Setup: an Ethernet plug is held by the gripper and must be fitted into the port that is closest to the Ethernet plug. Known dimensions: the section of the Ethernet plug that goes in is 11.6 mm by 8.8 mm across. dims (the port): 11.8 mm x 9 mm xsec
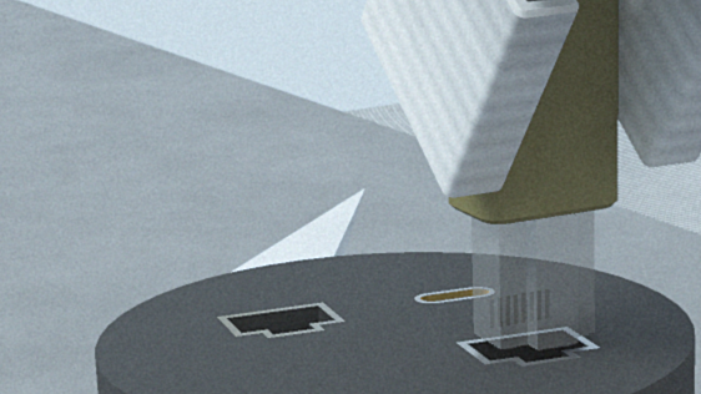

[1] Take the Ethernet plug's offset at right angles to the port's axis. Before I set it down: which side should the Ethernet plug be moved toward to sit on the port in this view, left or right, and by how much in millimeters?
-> Left, 0.7 millimeters
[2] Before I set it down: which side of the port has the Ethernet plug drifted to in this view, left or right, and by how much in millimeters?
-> Right, 0.7 millimeters
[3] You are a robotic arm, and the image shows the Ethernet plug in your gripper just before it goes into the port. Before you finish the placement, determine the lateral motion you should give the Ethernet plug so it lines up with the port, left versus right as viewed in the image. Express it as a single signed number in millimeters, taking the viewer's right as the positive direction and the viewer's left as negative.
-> -0.7 mm
